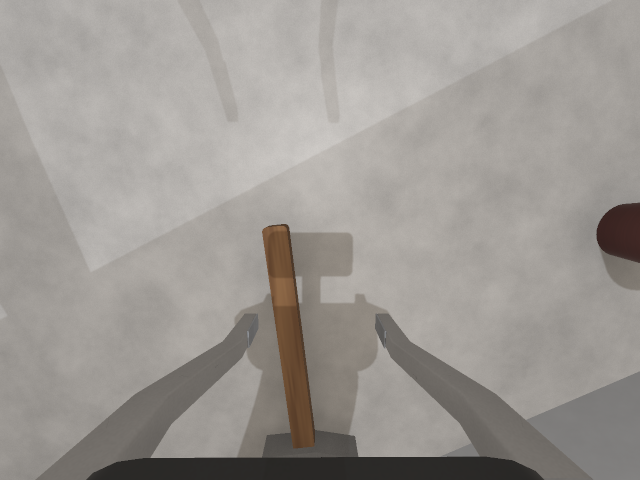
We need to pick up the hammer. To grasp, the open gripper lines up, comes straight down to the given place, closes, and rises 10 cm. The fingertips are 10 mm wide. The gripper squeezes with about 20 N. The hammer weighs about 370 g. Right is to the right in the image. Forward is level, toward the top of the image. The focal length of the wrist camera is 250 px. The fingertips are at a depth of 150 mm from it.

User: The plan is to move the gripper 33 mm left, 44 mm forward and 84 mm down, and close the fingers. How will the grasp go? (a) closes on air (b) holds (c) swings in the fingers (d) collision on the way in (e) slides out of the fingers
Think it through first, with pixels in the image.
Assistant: Open fingertips: [241, 230] and [318, 231]
Their height above the table: 7 mm
Way in: clear.
The fingers overlap it by 11 mm from their tips.
Width at the pads: 21 mm
Once gripped, the pads press on it head-on.
Weight: about 370 g
Center of mass: [300, 437], 212 mm horizontally from the middle of where it's gripped
That's more twist than the pads can resist.
Answer: c

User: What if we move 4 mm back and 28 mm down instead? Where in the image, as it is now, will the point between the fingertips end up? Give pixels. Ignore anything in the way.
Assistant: [317, 307]

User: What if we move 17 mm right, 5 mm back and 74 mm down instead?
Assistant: [335, 286]

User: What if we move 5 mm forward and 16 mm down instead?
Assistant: [317, 303]

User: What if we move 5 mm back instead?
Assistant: [316, 329]
